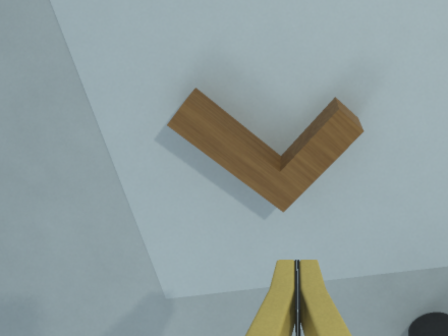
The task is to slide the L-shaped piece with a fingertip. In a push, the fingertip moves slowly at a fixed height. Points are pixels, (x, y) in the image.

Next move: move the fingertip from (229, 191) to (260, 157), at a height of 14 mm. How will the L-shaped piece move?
It slides along with almost no turn.
